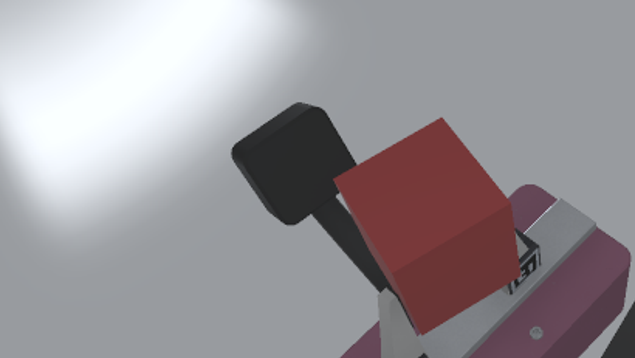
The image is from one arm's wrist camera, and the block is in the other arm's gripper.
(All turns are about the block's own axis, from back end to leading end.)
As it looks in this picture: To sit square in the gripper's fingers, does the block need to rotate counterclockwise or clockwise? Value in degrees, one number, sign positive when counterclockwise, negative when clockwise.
14
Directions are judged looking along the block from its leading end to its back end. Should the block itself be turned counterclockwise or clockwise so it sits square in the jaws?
Counterclockwise
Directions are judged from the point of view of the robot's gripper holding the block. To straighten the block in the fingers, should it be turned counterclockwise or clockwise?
Clockwise
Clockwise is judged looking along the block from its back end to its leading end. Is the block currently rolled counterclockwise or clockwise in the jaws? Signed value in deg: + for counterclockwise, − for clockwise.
14
